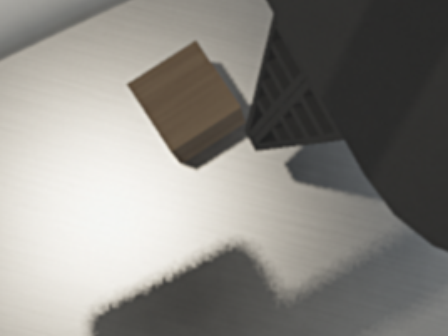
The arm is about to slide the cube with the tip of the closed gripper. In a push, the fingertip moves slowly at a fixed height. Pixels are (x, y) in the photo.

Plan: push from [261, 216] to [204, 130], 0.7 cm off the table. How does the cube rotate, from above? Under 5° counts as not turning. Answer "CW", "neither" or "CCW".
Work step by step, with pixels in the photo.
In the photo, it goes mostly up.
The center of mass is at [187, 104].
The push's line passes through the center of mass.
Pushing up, through the center of mass, slides it with almost no turn.
Answer: neither
